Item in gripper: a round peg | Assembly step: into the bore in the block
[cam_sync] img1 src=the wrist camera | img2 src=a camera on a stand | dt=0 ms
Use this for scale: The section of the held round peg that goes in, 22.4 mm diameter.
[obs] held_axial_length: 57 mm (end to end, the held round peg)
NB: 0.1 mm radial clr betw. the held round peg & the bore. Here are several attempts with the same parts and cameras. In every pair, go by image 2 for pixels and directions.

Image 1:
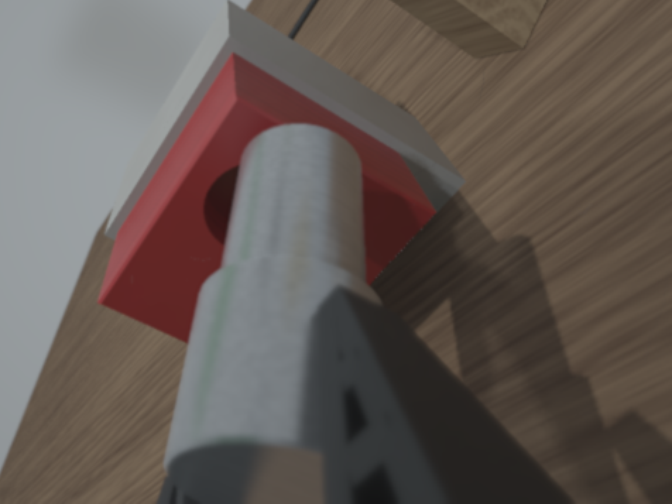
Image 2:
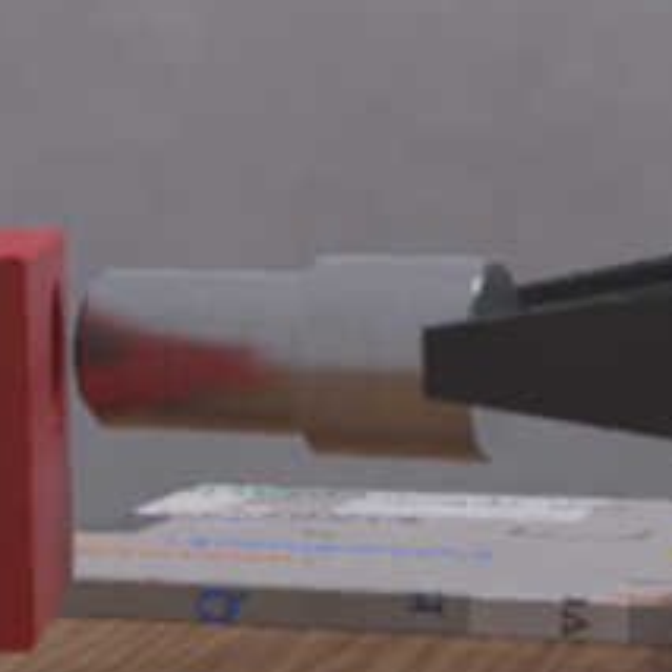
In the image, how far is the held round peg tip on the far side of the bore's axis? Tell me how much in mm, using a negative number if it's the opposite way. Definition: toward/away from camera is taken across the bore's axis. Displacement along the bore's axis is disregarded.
14.9
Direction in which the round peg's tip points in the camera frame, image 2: [-0.90, -0.02, 0.43]

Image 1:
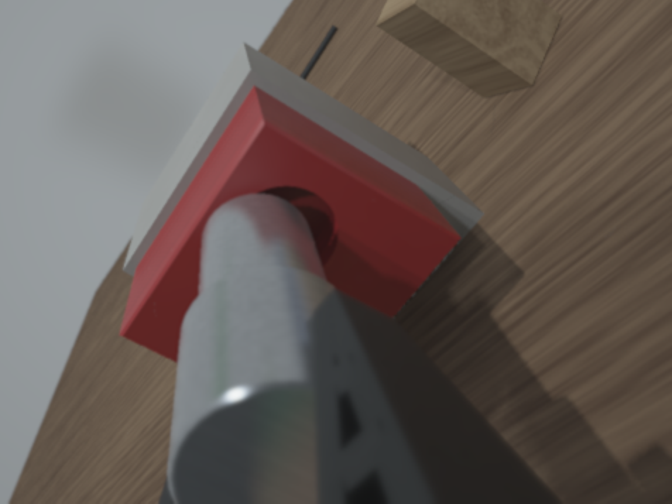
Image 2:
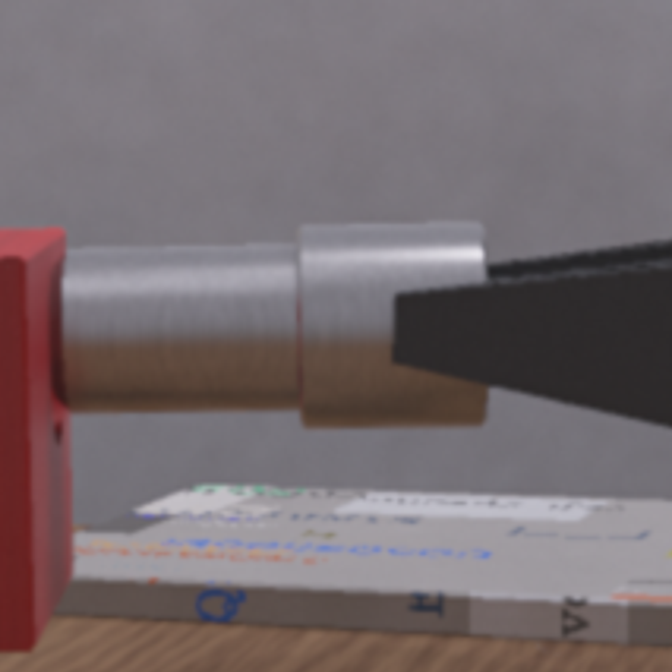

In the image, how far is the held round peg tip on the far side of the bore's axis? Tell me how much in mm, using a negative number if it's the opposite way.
-4.0
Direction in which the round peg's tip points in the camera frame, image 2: [-0.99, 0.02, 0.14]

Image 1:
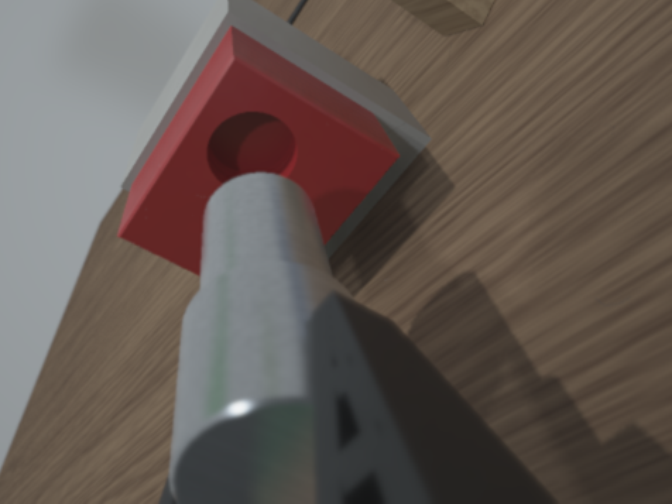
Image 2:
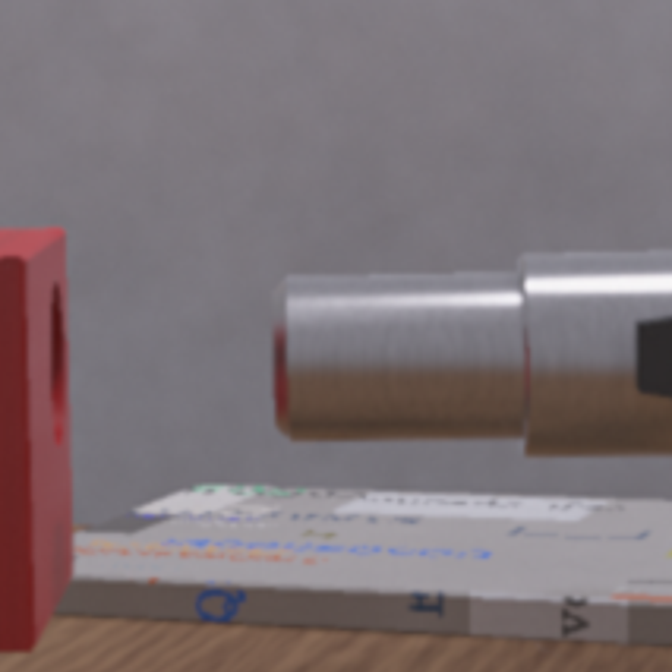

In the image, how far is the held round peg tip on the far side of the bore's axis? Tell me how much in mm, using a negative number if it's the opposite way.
0.0
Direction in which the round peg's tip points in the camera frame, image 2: [-0.99, 0.02, 0.14]
